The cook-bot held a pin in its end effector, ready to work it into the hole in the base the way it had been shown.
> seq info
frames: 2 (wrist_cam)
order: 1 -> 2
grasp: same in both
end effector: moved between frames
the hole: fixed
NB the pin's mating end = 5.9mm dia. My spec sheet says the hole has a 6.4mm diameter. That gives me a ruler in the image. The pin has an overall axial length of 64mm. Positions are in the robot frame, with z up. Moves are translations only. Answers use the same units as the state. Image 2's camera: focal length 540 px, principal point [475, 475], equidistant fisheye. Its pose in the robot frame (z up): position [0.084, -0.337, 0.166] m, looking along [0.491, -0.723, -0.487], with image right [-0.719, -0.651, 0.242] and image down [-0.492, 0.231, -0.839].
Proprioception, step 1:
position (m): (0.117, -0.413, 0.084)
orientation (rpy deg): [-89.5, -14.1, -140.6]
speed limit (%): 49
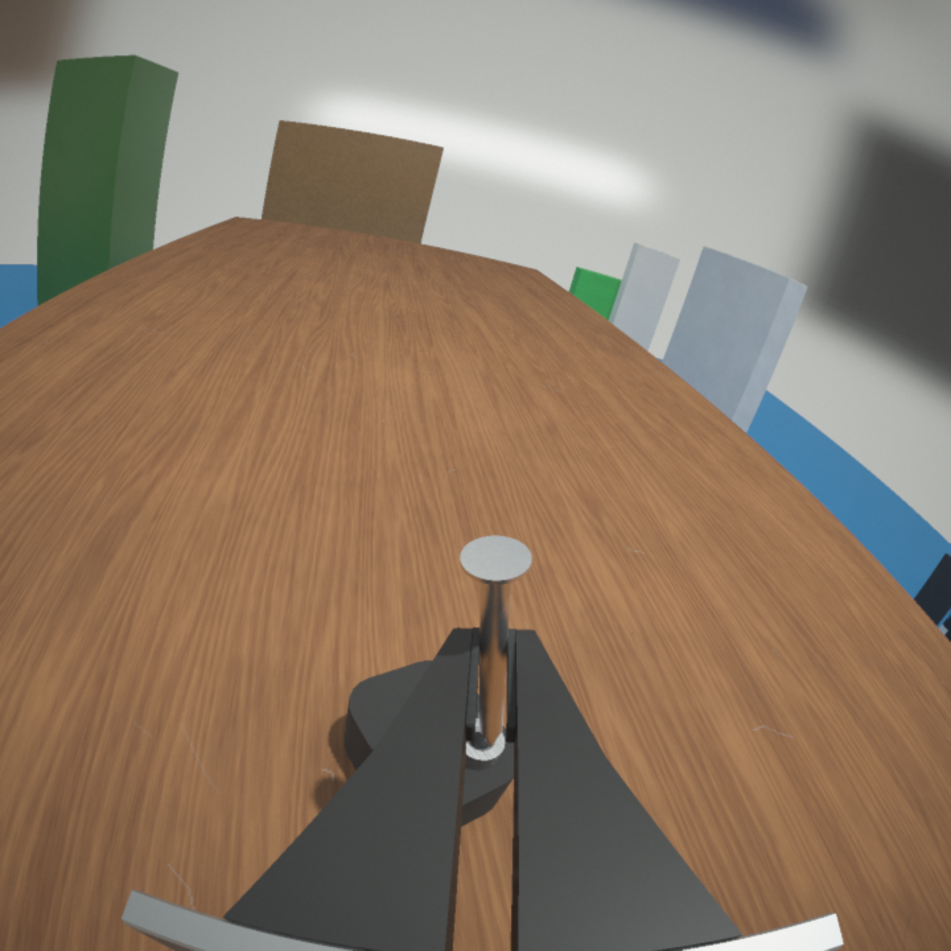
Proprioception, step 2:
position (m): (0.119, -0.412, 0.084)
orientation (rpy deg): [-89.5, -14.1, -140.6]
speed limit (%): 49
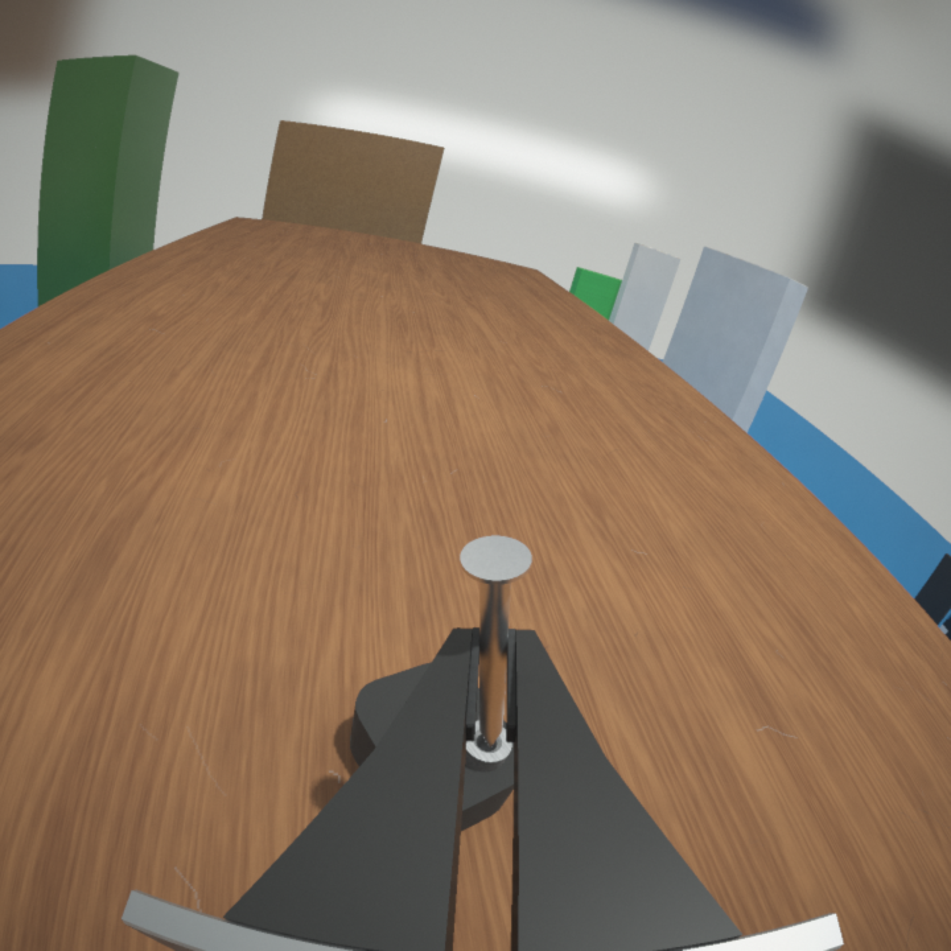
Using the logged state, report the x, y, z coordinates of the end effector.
(0.119, -0.412, 0.084)

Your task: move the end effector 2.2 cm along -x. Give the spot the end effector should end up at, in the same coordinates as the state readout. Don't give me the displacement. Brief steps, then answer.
Now at (0.119, -0.412, 0.084)
Move by (-0.022, 0.000, 0.000)
x: 0.119 - 0.022 = 0.097
y: -0.412 + 0.000 = -0.412
z: 0.084 + 0.000 = 0.084
Final answer: (0.097, -0.412, 0.084)

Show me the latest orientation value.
[-89.5, -14.1, -140.6]

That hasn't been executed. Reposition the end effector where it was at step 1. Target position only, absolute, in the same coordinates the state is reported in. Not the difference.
(0.117, -0.413, 0.084)
